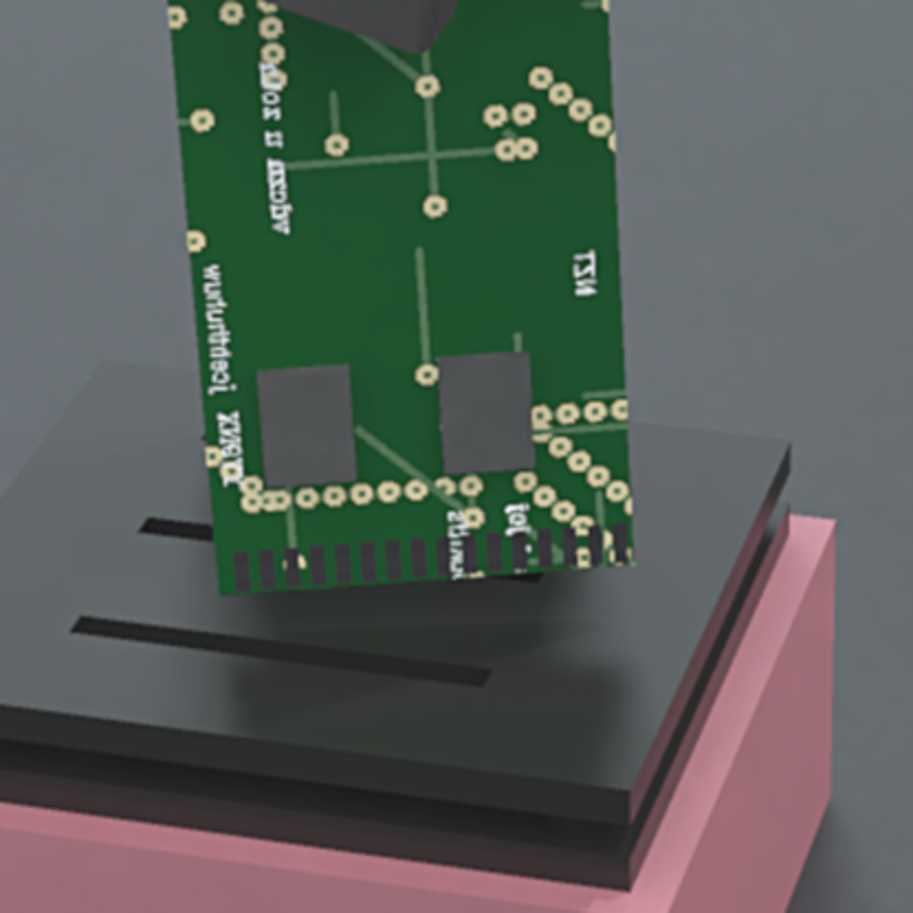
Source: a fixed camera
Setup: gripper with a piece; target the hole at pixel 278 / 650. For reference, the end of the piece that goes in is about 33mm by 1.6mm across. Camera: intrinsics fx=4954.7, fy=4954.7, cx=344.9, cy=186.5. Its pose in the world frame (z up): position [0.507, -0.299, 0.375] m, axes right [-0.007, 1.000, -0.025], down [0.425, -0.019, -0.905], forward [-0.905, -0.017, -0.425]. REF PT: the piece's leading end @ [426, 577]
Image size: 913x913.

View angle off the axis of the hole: 60°
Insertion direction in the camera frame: [0.02, 0.90, 0.42]
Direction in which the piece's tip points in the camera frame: [0.06, 0.91, 0.42]
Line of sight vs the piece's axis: 61°
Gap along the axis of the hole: 4.3 mm
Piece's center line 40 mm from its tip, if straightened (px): [416, 117]
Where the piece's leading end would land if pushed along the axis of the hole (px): [427, 623]
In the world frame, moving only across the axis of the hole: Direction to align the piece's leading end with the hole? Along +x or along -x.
+x
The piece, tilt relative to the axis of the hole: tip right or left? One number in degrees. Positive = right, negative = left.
2
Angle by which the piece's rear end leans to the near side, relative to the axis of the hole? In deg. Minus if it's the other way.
0
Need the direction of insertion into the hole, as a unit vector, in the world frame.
[0.00, 0.00, -1.00]
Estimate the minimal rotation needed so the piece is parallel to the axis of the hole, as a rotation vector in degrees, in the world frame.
[-2, 0, 0]
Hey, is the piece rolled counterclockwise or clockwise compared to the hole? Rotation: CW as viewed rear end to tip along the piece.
Counterclockwise
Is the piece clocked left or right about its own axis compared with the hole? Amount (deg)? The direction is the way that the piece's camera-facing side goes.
Right, 19°
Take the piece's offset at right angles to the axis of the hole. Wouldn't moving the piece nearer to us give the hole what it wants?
Yes
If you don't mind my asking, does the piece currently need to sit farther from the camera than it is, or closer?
closer
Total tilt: 2°
